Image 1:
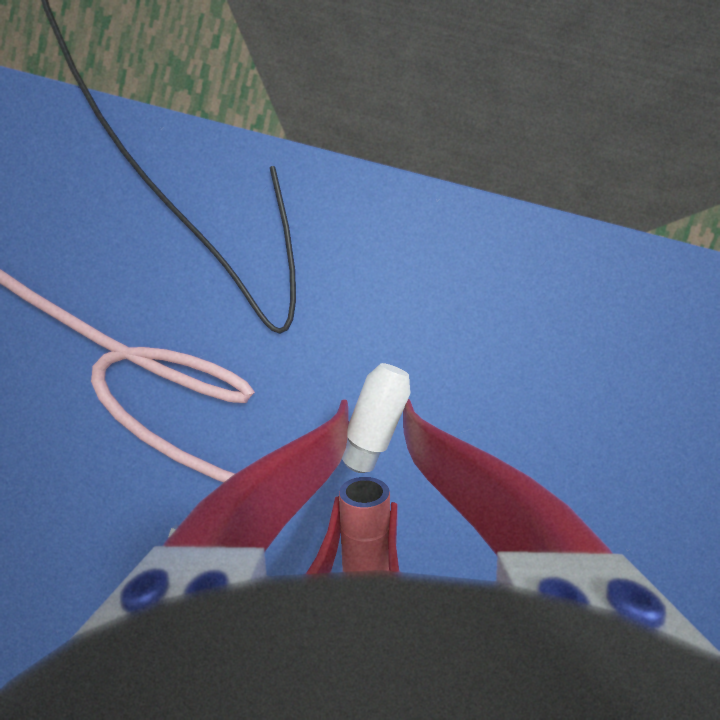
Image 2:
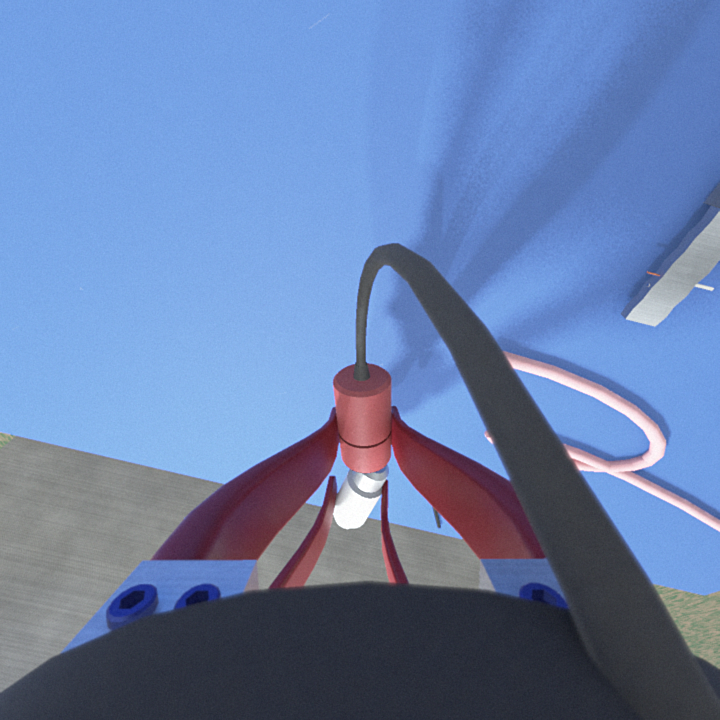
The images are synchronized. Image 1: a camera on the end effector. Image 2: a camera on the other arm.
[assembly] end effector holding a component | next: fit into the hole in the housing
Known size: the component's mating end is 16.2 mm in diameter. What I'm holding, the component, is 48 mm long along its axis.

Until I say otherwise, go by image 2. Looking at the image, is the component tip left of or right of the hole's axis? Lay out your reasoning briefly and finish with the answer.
Leading end at x=375, y=463, hole at x=366, y=453
Gap along the axis ≈ 10.7 mm
Pushed straight in, it lands at x=374, y=447
Its miss has a component of 8.8 px right
Scale that way ≈ 2.16 px/mm
Offset = 8.8 / 2.16 = 4.1 mm
Answer: right
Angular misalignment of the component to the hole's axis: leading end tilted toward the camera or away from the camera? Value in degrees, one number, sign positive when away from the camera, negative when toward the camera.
-3
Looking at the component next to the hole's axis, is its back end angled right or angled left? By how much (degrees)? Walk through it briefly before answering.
Leading end at x=375, y=463
30 mm back along its center line: x=356, y=498
If it were straight, that would be at x=376, y=502
The difference has a component of 20.6 px left
At about 1.88 px/mm, that's 20.6 / 1.88 = 11.0 mm
Its back end leans asin(11.0 / 30) = 22° that way, so its leading end points right
Answer: left, 22°
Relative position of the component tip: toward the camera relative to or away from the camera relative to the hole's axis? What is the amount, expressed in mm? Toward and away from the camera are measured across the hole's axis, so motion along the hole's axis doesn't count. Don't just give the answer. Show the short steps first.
Image 2: leading end at x=375, y=463, hole at x=366, y=453
Image 1: leading end at x=356, y=465, hole at x=364, y=491
Let g be the gap along the axis, d the offset away from image 2's camera, and s the offset to the right in image 2
s ≈ 4.1 mm
In image 2 it looks 5.0 mm out along the axis: 0.68 g - 0.73 d + 0.01 s = 5.0
In image 1 it looks 11.0 mm out along the axis: 0.83 g + 0.55 d + 0.1 s = 11.0
Solving: g = 10.7 mm, d = 3.1 mm
Answer: away, 3.1 mm
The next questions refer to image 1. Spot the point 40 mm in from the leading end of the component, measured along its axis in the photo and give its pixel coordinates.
x=387, y=387
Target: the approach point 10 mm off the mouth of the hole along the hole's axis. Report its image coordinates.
x=363, y=471
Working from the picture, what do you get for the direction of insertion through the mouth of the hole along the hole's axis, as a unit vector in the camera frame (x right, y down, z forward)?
[0.03, 0.98, 0.20]
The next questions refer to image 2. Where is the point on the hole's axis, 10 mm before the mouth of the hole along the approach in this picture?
x=367, y=467
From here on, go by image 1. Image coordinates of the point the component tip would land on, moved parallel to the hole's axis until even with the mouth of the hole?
x=356, y=486
